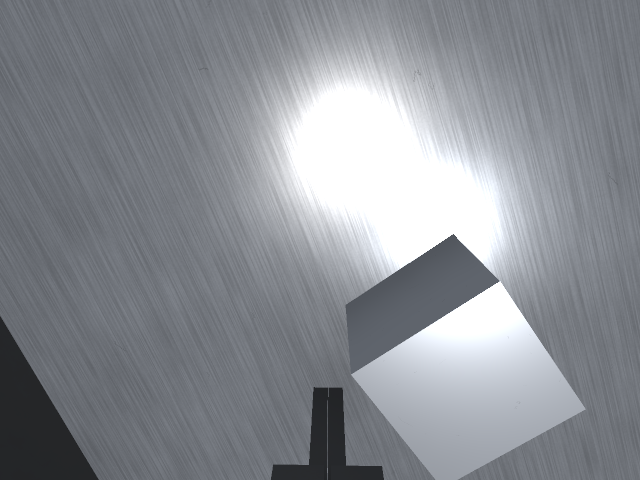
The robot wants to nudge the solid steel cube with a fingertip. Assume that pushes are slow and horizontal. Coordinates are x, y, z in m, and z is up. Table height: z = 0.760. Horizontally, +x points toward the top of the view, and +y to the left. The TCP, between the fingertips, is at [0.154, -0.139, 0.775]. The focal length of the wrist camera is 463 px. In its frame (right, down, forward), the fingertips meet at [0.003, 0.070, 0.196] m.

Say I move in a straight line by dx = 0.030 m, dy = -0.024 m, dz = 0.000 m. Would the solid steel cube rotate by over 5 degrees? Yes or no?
Yes

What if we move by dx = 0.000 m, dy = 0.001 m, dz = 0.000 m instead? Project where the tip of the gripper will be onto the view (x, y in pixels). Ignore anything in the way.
[324, 404]
